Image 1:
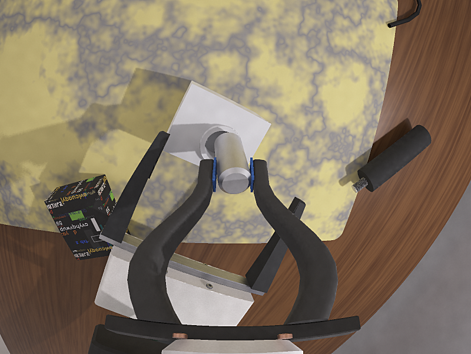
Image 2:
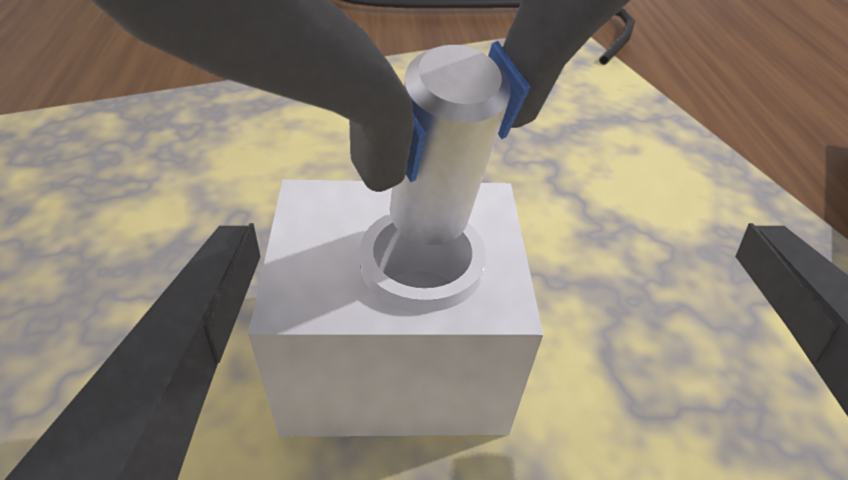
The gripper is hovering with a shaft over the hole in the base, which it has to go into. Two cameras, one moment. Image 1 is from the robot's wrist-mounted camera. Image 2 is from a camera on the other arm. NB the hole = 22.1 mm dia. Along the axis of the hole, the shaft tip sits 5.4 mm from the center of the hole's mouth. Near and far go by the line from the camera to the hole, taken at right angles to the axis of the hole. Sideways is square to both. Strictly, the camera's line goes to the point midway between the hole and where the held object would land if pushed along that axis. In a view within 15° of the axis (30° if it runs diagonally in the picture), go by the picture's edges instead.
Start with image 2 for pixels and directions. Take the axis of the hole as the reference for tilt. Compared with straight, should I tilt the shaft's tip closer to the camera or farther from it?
Closer to the camera.

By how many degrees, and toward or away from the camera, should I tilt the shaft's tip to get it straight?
12 degrees, toward the camera.

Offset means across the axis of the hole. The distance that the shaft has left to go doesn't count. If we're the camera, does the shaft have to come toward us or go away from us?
toward us

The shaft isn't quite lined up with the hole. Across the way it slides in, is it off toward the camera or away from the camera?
away

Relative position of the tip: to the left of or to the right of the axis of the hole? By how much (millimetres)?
right, 0.7 mm

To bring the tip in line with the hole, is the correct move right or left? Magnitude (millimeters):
left, 0.7 mm

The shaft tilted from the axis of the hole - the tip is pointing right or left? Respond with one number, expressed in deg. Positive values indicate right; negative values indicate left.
-5

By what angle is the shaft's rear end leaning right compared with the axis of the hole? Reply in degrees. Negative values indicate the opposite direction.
+5
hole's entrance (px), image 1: (221, 147)
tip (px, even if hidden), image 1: (227, 143)
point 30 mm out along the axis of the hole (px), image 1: (227, 163)
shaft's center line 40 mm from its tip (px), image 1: (235, 182)
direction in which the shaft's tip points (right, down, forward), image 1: [-0.12, -0.61, 0.79]
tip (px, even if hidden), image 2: (428, 215)
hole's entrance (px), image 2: (423, 249)
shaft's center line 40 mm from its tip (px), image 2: (459, 78)
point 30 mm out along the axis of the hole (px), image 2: (430, 138)
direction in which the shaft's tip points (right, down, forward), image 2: [-0.12, 0.52, 0.84]
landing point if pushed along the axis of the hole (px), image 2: (427, 233)
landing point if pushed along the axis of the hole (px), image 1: (226, 140)
